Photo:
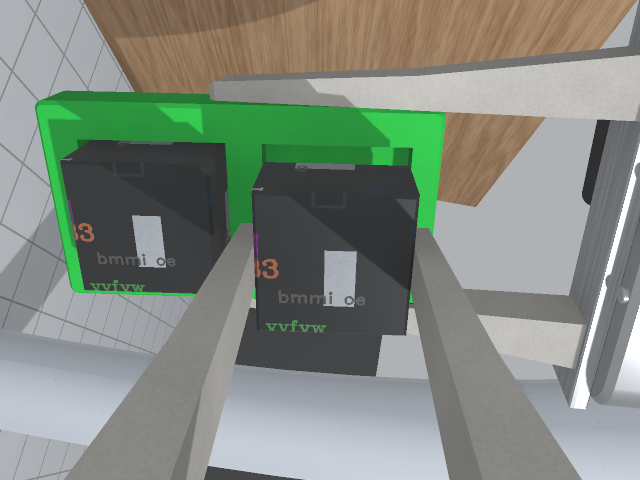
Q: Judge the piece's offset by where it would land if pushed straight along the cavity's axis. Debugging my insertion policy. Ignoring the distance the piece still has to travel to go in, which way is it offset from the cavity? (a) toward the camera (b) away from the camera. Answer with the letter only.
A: b
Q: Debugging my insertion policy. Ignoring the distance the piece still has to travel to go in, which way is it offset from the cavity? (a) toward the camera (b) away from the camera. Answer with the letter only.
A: b
